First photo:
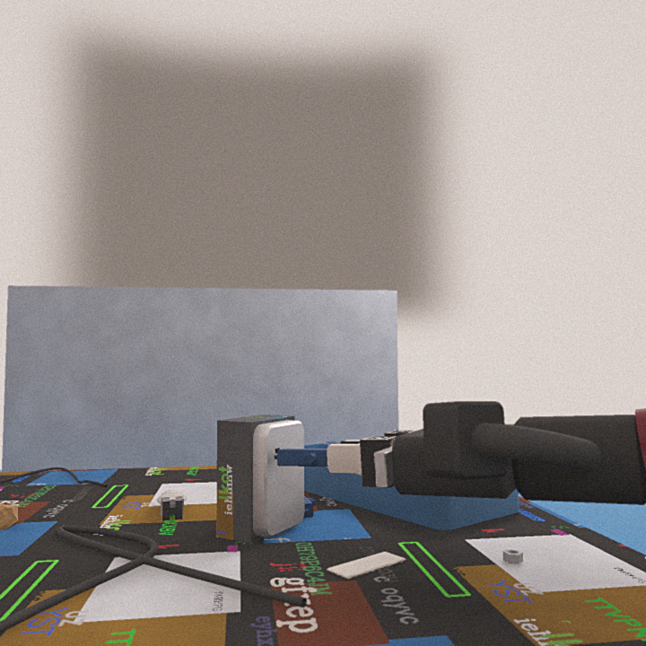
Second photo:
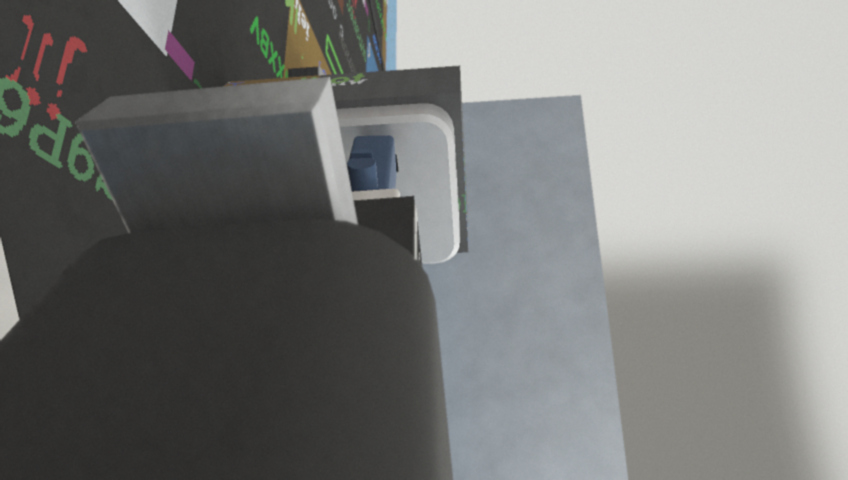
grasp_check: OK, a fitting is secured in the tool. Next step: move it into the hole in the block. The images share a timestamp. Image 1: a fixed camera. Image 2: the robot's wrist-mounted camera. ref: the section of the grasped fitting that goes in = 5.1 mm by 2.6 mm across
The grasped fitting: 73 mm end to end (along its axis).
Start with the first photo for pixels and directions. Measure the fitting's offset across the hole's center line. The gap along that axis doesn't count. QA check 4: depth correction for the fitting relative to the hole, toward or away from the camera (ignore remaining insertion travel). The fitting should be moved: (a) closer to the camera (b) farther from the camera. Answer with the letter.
b
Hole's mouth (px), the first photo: (277, 450)
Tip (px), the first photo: (275, 456)
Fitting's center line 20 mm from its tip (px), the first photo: (302, 457)
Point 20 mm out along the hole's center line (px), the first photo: (303, 452)
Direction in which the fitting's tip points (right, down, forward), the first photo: [-0.88, 0.10, 0.46]
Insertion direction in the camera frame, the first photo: [-0.87, 0.04, 0.50]
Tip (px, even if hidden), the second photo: (376, 150)
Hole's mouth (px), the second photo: (392, 163)
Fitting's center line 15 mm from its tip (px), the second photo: (372, 176)
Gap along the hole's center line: 0.002 m
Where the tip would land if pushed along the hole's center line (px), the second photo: (378, 146)
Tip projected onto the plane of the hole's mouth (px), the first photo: (272, 456)
